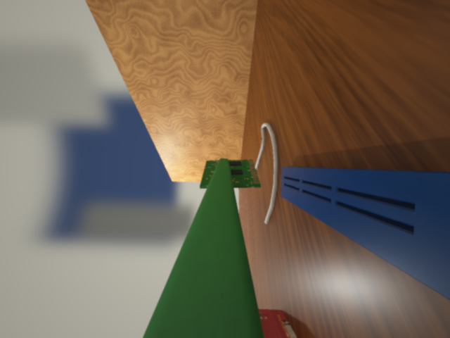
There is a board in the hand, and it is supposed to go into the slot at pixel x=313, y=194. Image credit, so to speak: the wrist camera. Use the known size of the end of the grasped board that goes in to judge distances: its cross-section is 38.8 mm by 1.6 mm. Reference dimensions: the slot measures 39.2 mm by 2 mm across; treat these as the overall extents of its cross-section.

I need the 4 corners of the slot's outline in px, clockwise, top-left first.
[301, 189], [330, 199], [330, 202], [301, 191]

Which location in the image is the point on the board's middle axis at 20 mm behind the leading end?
[228, 172]

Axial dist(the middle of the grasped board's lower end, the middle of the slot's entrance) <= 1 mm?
no

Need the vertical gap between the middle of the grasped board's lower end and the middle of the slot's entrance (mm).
41

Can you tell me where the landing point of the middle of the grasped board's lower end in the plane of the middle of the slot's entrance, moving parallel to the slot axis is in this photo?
[314, 172]

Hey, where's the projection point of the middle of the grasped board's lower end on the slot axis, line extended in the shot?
[255, 193]

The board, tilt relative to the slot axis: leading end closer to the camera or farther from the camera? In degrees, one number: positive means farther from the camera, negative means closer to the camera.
0

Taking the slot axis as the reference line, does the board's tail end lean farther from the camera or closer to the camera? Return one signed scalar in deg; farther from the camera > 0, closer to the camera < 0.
0

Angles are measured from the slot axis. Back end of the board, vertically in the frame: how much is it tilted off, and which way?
2°, down

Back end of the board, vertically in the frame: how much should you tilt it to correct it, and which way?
2°, up

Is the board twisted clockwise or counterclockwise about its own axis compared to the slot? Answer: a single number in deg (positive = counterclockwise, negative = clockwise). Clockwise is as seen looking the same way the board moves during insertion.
-26
